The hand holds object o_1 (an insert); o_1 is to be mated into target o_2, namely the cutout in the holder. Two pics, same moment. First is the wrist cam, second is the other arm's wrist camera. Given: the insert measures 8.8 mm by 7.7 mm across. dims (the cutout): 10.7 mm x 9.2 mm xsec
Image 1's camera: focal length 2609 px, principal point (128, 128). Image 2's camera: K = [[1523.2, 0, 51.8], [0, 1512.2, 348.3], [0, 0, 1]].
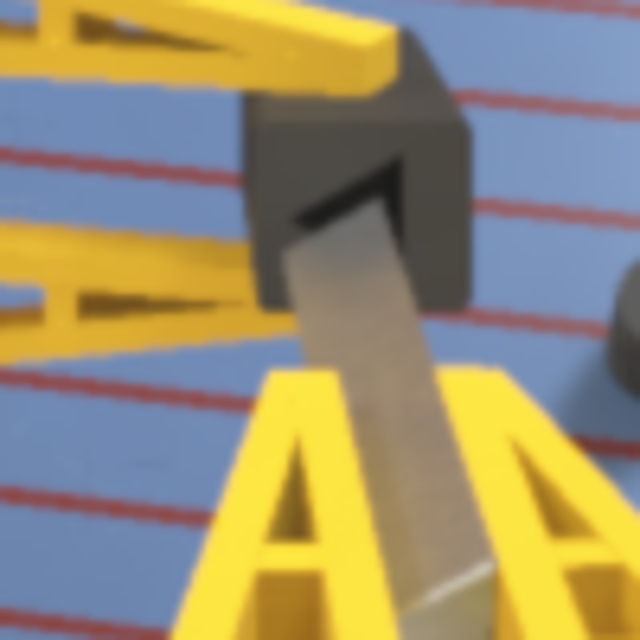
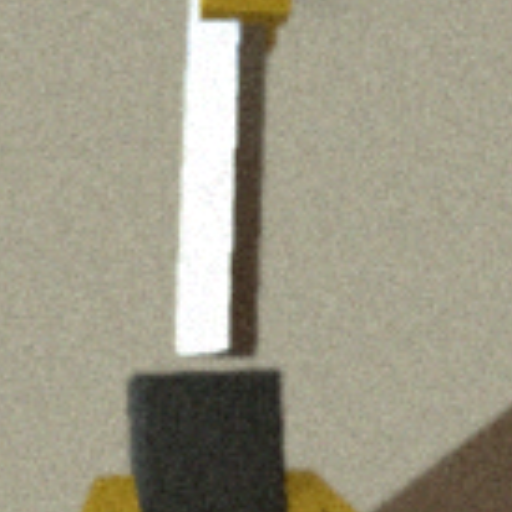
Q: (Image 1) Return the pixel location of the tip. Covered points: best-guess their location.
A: (346, 250)

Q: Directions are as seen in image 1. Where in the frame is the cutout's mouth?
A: (364, 218)

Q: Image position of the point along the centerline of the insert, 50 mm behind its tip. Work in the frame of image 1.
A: (416, 510)

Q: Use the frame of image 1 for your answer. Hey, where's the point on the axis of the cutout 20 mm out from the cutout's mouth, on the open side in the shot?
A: (385, 282)

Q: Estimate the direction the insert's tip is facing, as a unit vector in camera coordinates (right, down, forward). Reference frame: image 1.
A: [-0.01, -0.27, 0.96]

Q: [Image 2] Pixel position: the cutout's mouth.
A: (200, 375)

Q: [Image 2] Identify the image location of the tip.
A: (220, 355)

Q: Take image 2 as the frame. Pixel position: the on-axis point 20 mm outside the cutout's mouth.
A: (193, 201)

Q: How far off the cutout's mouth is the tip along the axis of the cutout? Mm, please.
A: 2 mm

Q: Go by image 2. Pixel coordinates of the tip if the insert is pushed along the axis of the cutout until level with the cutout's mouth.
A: (220, 374)

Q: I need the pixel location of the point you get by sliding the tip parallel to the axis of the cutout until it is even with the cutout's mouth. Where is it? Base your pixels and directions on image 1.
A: (344, 244)

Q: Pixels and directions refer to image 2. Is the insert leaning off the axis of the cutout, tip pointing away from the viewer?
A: no

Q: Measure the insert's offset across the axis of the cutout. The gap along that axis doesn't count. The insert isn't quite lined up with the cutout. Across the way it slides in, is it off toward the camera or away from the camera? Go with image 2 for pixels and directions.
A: toward

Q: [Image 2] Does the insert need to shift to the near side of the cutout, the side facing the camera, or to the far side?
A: far

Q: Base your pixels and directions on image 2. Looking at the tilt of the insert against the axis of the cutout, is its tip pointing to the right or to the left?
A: left

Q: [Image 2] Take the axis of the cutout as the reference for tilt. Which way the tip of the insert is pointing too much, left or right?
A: It points too much to the left.

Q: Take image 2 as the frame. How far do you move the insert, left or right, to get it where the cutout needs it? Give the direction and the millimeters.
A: 2 mm left

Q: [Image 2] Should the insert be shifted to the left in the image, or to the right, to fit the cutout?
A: It should be shifted to the left.
